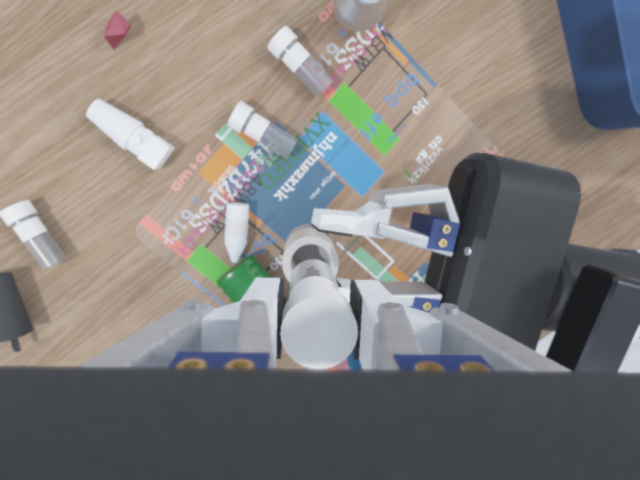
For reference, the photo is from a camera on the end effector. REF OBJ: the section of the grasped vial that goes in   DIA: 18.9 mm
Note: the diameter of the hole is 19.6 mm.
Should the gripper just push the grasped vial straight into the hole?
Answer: Yes. It's lined up and straight, so slide it straight in.
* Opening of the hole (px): (310, 263)
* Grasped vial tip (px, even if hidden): (312, 280)
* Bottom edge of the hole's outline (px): (310, 282)
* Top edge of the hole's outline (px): (310, 244)
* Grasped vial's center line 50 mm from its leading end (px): (318, 326)
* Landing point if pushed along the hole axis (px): (310, 263)
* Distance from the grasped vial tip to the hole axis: 0.1 mm
